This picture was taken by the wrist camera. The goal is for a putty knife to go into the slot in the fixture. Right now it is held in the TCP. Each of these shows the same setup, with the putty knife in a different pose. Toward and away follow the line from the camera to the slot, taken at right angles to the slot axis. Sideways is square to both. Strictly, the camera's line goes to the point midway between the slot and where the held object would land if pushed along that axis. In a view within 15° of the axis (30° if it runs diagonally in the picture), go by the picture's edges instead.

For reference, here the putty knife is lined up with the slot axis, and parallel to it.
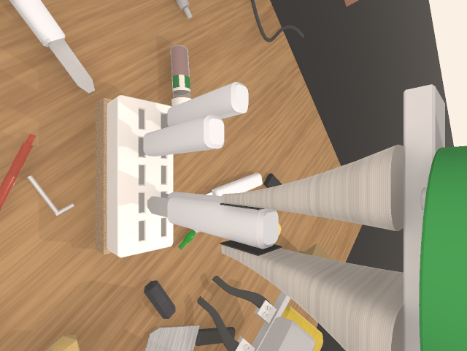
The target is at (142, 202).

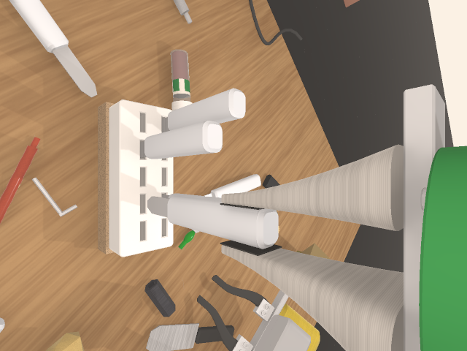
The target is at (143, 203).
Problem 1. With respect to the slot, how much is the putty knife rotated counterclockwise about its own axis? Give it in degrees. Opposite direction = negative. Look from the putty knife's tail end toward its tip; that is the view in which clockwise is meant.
0
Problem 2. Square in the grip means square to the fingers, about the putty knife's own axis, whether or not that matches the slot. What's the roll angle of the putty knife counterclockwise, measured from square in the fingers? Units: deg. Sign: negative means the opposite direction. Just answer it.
0
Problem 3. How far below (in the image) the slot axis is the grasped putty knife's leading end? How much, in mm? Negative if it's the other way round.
-1
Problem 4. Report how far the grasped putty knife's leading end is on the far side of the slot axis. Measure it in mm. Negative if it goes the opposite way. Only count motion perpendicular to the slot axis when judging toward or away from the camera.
-3

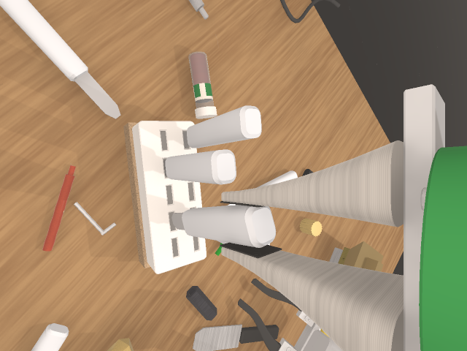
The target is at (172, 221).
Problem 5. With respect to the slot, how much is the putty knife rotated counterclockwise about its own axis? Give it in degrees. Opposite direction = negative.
+6
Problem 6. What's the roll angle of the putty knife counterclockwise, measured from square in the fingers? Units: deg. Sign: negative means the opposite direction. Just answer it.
+12
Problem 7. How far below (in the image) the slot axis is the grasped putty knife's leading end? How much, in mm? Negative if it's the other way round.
0
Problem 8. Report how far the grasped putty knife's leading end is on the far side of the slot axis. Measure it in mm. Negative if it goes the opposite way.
-2

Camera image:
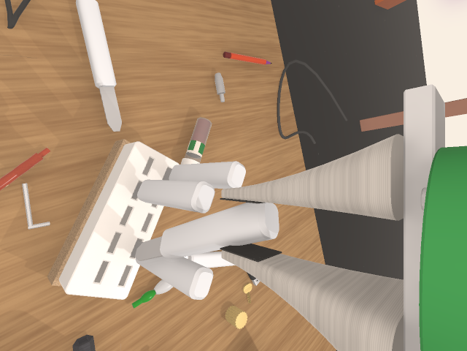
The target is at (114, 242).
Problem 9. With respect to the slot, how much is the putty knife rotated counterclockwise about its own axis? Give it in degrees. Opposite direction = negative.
0
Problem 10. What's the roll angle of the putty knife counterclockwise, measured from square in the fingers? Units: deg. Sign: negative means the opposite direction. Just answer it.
-25
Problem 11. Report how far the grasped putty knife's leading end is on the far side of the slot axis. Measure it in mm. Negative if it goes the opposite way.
+6

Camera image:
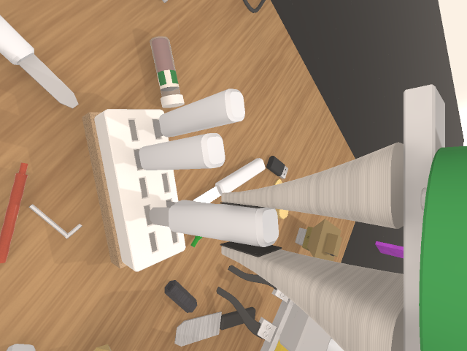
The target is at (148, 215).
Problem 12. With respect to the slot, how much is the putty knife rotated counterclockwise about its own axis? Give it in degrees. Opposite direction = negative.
-10
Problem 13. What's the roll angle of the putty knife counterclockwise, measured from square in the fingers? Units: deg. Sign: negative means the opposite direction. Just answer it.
0
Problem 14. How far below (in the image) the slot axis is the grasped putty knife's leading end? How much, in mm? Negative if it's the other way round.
0
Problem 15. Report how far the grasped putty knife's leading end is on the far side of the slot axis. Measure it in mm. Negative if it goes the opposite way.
-2

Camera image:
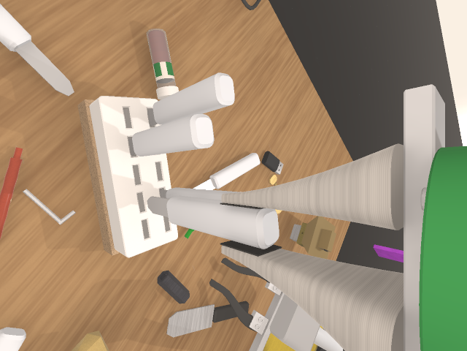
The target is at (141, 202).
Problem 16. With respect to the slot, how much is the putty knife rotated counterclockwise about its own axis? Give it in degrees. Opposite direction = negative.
0
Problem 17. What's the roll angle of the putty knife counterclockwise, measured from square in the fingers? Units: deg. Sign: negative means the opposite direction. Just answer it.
+9
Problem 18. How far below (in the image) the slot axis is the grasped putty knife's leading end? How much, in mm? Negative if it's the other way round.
0
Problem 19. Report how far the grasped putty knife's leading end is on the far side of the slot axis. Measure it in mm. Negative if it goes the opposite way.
0

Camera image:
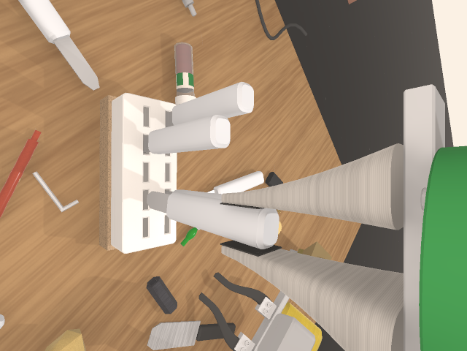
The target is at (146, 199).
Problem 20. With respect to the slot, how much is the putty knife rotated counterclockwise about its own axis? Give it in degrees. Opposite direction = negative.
-5
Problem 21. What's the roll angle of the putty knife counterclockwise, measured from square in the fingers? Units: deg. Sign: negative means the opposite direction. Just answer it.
-5
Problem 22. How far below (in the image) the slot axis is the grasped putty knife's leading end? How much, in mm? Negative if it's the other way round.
-1
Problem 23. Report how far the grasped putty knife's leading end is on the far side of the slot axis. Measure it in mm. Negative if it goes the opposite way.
-4

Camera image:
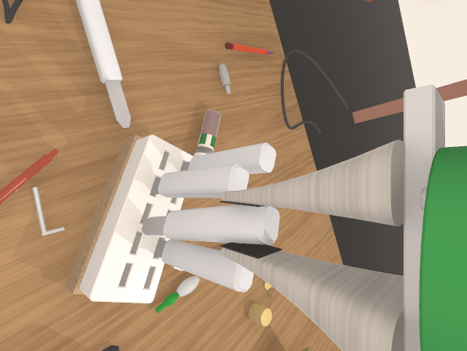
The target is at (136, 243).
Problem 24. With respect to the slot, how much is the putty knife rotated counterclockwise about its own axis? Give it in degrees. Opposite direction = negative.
-2
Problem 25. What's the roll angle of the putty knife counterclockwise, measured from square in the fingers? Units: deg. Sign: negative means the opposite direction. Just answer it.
-24
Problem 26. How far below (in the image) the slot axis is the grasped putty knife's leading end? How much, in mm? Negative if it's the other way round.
-13
